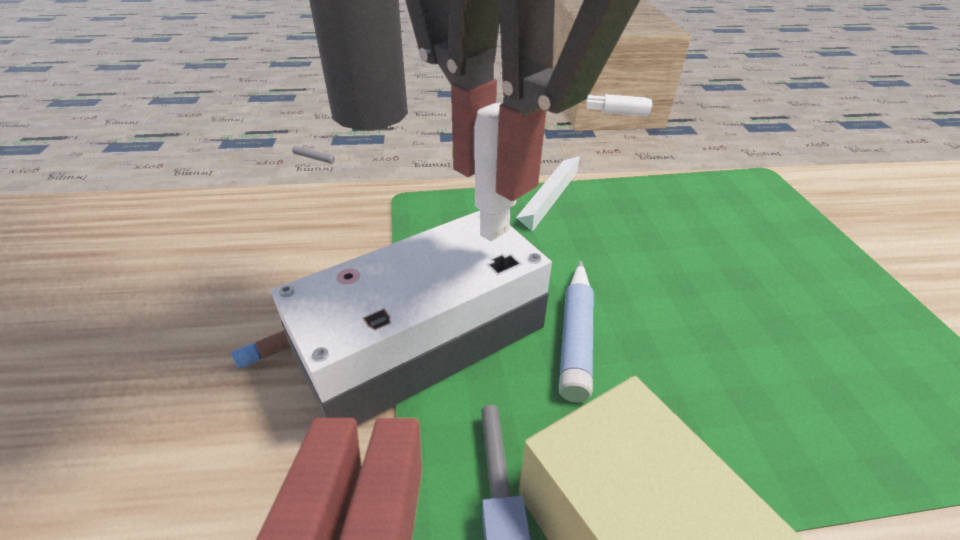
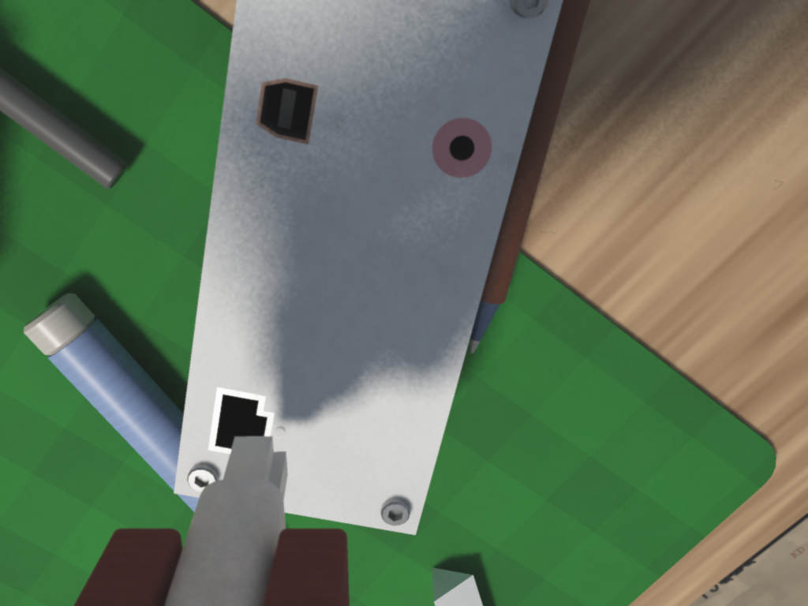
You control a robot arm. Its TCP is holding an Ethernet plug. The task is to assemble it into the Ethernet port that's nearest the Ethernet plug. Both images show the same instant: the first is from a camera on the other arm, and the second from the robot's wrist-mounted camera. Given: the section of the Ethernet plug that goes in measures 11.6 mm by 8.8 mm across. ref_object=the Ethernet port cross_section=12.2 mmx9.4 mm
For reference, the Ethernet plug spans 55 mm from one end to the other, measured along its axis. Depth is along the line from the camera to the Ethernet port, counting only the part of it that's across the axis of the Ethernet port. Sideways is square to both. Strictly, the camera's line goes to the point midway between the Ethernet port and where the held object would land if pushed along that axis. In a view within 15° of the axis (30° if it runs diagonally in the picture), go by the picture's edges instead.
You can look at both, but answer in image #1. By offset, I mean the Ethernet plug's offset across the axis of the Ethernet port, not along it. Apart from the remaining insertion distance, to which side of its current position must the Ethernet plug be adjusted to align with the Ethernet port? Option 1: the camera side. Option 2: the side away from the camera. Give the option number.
1

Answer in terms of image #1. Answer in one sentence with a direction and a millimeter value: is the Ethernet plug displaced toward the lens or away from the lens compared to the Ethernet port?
It is displaced 4 mm away from the lens.

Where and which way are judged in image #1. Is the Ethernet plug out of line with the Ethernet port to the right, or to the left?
left

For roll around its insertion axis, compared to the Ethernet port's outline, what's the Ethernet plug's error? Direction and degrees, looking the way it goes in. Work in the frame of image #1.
Counterclockwise 12°

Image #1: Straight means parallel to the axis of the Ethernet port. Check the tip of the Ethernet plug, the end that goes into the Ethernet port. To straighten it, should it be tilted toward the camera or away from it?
Away from it

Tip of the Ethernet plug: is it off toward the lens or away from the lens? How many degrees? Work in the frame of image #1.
Toward the lens, 2°
